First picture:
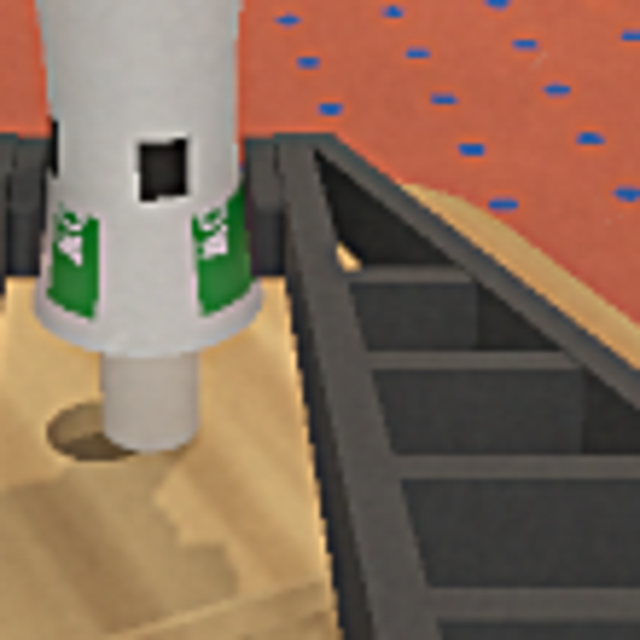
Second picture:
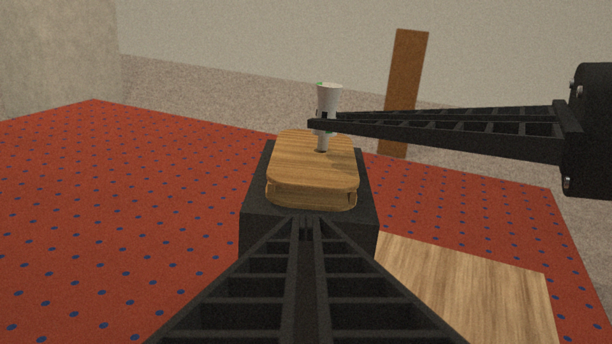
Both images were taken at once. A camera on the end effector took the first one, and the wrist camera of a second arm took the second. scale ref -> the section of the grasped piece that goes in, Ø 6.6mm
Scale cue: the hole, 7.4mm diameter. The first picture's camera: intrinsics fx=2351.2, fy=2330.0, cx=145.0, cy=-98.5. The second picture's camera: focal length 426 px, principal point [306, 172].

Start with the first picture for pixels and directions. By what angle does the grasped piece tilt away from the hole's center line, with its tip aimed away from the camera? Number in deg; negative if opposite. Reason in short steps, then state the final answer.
If it were straight, the grasped piece would be seen about 57° from end-on
It's seen about 57° from end-on
Its top leans 57 - 57 = 0°
Answer: 0

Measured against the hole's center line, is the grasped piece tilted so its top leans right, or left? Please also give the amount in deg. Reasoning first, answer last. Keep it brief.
Tip at [151, 425]
20 mm back along its center line: [143, 154]
If it were straight, that would be at [139, 154]
The difference has a component of 3.4 px right
At about 15.88 px/mm, that's 3.4 / 15.88 = 0.2 mm
Its top leans asin(0.2 / 20) = 1° that way, so its tip points left
Answer: Right, 1°

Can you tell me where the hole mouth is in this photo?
[101, 430]

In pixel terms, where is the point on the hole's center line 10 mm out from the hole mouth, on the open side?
[94, 297]

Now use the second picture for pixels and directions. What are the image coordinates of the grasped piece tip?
[322, 148]

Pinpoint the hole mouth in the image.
[319, 150]

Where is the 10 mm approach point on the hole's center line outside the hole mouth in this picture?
[321, 134]

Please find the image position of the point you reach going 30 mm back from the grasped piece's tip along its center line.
[328, 98]

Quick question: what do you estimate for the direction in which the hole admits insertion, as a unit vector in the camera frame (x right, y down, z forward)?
[-0.09, 0.92, 0.39]

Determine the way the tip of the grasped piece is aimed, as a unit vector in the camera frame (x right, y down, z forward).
[-0.09, 0.92, 0.38]

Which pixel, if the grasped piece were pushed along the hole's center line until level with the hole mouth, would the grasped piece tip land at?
[322, 149]

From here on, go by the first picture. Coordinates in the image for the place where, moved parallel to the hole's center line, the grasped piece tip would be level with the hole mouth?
[151, 427]
